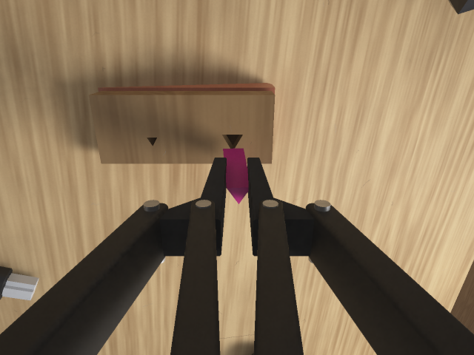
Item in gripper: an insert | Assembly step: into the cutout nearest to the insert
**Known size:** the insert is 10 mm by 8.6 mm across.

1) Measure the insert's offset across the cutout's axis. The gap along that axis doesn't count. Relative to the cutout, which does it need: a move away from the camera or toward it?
toward

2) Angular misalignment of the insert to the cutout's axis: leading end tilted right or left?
left

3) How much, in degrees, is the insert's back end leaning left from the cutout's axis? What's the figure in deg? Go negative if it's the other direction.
-5

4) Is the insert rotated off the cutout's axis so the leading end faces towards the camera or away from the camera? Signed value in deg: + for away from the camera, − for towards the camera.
-12

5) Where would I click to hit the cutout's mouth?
(232, 140)

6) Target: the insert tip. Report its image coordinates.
(233, 153)

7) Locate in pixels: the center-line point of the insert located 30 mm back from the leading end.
(238, 190)

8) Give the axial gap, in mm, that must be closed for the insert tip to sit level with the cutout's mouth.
6 mm

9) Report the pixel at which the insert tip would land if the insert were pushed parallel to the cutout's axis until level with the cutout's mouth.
(233, 149)
